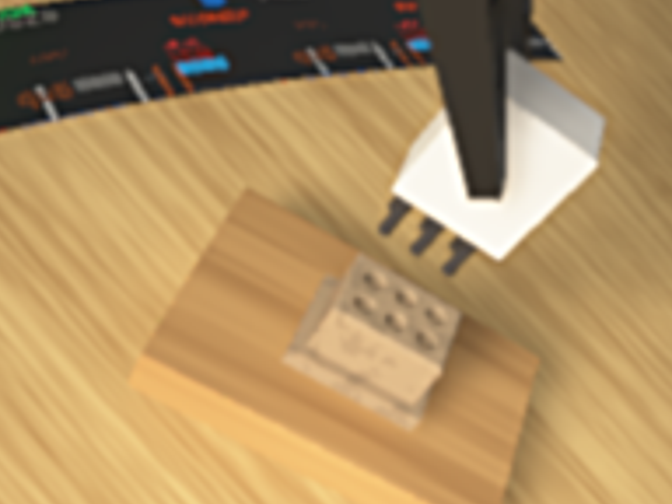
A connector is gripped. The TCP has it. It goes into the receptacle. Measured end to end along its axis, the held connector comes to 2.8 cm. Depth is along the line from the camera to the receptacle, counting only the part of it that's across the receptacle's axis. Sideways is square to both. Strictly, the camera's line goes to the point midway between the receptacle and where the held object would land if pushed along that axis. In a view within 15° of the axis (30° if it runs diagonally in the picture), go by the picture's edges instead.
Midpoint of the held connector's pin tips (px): [420, 239]
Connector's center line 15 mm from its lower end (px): [484, 169]
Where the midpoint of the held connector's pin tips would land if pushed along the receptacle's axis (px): [385, 283]
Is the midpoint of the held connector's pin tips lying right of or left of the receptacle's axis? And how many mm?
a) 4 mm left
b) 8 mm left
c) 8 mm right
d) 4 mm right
a
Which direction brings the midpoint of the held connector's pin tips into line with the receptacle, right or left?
Right
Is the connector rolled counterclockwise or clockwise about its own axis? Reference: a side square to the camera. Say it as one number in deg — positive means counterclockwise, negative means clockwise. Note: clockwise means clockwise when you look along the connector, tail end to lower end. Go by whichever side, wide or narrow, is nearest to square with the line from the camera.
13
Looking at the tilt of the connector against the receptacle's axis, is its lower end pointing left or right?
Left
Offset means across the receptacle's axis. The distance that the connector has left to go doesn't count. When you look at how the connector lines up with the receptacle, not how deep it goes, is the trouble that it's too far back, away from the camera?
Yes
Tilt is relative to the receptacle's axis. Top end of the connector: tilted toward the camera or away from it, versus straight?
Away
